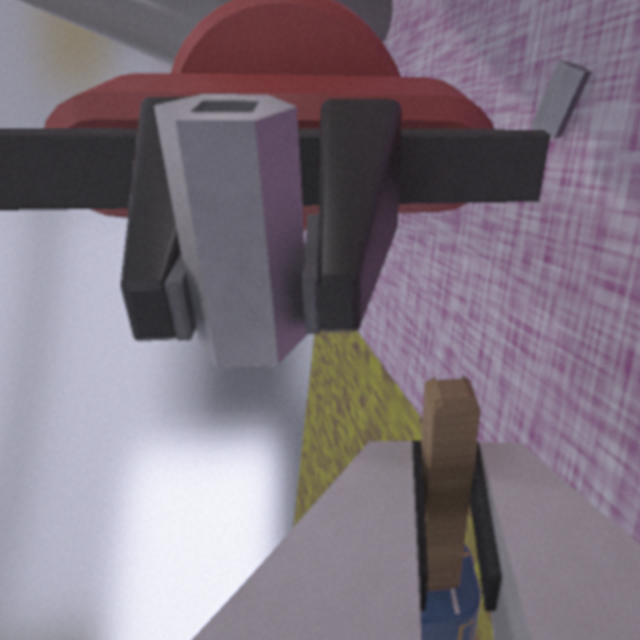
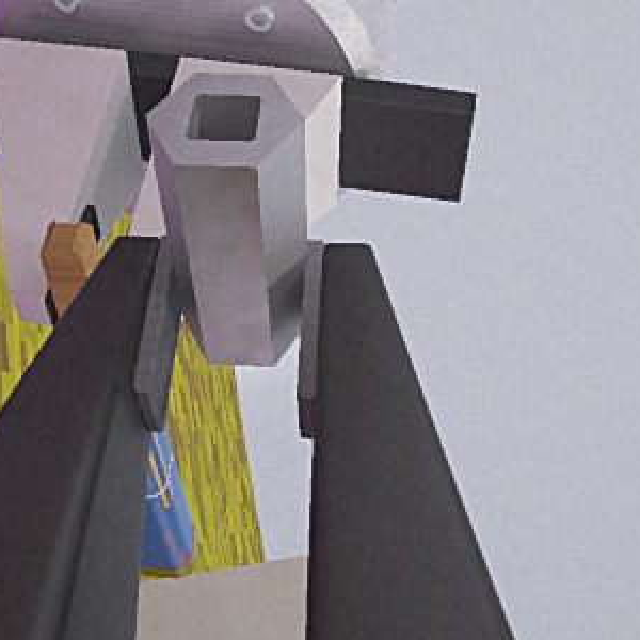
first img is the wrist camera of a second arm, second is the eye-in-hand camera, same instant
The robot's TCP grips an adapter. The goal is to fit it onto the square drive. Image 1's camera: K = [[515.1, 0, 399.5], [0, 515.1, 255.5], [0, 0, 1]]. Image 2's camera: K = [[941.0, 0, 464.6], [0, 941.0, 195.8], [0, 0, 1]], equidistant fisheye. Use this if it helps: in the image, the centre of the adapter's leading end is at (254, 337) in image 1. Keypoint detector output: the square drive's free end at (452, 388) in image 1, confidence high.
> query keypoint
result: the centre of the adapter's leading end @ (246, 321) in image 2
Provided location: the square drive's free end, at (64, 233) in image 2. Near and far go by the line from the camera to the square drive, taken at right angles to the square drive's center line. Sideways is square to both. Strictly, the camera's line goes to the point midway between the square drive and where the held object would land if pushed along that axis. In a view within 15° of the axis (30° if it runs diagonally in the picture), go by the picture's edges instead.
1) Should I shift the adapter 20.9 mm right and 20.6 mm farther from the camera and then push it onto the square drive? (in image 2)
No. That move goes the wrong way. Shift the adapter 20.9 mm left and 20.6 mm farther from the camera. Then slide it straight on.
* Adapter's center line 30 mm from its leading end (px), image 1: (229, 128)
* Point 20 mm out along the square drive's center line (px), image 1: (464, 249)
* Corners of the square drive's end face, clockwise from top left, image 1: (429, 376), (467, 373), (477, 401), (436, 404)
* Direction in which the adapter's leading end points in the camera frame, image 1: [-0.03, 0.88, 0.47]
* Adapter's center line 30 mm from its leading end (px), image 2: (226, 137)
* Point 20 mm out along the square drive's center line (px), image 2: (35, 119)
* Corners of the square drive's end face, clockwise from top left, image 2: (50, 218), (86, 220), (78, 249), (41, 247)
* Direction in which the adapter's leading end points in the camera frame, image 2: [-0.10, 0.70, 0.71]
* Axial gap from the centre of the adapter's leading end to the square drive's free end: 0.3 mm
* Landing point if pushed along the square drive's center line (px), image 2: (246, 322)
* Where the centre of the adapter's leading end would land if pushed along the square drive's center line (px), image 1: (254, 338)
